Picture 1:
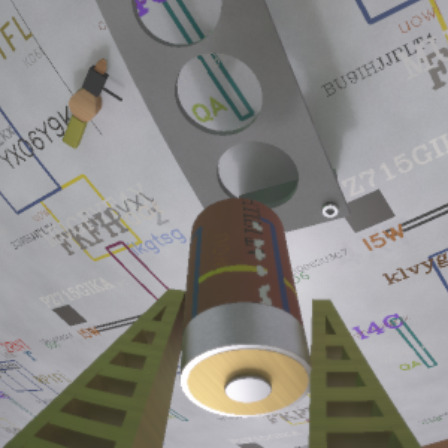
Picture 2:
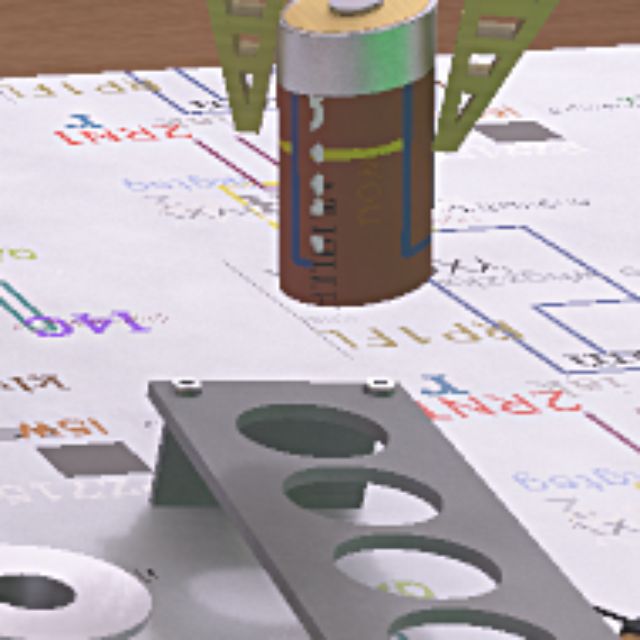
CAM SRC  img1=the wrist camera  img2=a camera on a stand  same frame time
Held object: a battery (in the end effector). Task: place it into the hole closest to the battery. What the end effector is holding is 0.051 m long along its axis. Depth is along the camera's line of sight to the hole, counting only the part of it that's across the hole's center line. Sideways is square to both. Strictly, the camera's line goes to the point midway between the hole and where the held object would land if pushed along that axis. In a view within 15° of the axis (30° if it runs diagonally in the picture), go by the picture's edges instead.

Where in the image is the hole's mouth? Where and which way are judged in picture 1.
[257, 177]
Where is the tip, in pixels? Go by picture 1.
[238, 236]
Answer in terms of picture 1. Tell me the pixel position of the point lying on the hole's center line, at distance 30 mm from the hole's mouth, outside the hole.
[244, 238]
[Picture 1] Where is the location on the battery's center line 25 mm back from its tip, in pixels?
[241, 299]
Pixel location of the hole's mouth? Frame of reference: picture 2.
[312, 430]
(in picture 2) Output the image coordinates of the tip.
[354, 279]
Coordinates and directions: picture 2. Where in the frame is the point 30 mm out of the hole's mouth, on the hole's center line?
[345, 274]
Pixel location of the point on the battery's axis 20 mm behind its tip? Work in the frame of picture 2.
[355, 173]
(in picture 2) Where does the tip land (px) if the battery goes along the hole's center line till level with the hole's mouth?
[322, 431]
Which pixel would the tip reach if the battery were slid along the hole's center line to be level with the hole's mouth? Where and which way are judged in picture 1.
[251, 176]
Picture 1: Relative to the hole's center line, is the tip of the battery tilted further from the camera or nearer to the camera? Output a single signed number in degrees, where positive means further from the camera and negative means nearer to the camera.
8
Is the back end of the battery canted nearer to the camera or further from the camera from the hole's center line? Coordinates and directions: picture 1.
nearer
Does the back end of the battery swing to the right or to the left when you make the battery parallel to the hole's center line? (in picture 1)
left
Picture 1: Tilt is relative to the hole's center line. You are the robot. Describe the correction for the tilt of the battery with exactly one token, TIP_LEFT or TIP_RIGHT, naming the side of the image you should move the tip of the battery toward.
TIP_RIGHT
